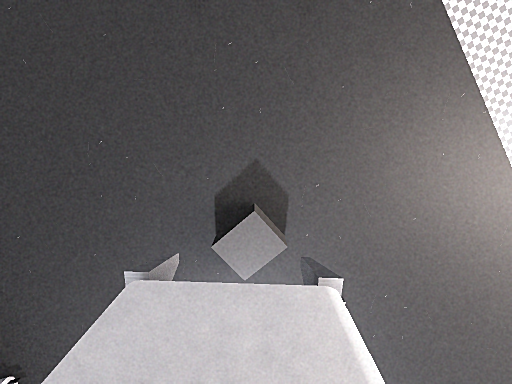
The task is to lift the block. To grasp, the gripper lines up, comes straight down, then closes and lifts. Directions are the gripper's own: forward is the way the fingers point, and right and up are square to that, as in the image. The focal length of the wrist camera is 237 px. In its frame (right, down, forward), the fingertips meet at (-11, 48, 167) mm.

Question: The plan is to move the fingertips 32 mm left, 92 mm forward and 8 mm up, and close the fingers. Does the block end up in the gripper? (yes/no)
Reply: no
